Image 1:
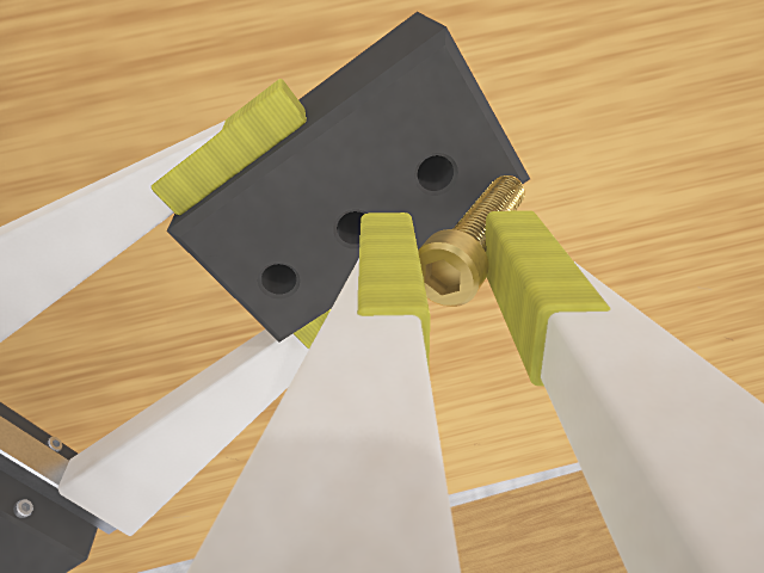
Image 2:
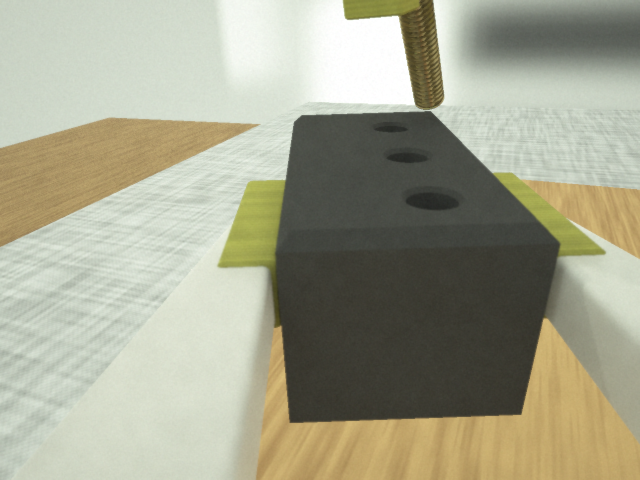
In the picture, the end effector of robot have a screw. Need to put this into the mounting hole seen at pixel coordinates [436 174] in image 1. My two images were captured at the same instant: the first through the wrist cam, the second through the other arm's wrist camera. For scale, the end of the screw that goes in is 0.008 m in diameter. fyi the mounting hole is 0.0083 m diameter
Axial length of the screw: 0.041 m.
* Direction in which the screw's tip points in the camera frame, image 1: [0.43, -0.48, 0.76]
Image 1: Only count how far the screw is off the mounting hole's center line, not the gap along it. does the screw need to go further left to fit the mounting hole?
yes
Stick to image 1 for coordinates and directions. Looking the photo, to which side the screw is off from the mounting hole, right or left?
Right
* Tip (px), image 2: (429, 99)
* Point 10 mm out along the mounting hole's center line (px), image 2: (393, 84)
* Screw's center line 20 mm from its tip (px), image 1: (480, 227)
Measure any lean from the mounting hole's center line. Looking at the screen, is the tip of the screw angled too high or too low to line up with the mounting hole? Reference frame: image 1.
Too high
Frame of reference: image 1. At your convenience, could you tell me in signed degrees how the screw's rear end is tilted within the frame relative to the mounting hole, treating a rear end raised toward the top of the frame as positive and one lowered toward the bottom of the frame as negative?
-2°
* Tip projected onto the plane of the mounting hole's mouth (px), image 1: (502, 185)
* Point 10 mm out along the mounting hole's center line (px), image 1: (446, 190)
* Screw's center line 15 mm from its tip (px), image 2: (422, 51)
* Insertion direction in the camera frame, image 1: [-0.13, -0.50, 0.85]
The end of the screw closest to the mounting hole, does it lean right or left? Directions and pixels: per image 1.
It leans right.
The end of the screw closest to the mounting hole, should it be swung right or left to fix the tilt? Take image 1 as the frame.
It should be swung left.
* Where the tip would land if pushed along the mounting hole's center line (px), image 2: (428, 114)
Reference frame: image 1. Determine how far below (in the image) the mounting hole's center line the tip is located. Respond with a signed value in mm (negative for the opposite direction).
3.2
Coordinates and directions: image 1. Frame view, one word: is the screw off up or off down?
down
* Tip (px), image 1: (507, 191)
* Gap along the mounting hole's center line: 3.8 mm
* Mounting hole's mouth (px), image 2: (391, 126)
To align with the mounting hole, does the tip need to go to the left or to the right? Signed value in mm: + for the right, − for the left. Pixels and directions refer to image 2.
-9.0
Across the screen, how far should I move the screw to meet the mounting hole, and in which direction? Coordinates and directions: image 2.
9.0 mm to the left
